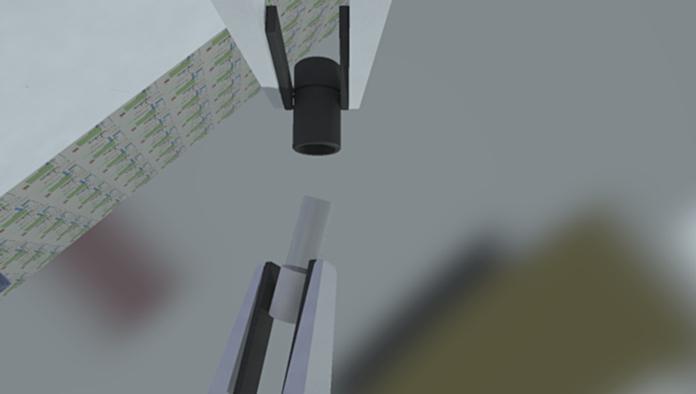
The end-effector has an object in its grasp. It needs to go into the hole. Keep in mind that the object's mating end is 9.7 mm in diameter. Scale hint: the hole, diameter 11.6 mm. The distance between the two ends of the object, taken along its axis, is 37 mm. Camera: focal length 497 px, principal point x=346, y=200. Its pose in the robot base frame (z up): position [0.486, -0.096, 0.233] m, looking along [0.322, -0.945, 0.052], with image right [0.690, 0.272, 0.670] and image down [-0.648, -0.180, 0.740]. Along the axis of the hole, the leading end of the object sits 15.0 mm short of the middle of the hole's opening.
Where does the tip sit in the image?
x=319, y=198

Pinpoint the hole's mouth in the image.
x=316, y=149

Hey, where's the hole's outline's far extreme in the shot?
x=316, y=154

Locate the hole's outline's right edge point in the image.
x=335, y=149

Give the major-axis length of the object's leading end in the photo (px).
29 px

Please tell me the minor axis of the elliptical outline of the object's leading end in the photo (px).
0 px

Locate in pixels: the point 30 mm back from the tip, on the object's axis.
x=293, y=295

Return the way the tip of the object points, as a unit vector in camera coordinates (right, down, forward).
[0.26, -0.97, 0.01]

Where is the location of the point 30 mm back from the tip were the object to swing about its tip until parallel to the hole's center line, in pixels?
x=318, y=300

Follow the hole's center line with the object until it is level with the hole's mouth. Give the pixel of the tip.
x=320, y=150

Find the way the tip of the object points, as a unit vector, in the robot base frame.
[0.81, 0.23, -0.54]

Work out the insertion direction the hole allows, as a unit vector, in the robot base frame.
[0.70, 0.00, -0.72]

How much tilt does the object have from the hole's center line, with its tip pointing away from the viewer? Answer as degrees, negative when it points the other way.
-11

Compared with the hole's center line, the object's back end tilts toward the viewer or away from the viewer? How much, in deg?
away, 11 degrees

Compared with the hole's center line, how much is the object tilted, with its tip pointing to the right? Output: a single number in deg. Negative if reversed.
14

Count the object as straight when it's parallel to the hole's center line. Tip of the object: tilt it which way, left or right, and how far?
14° to the left
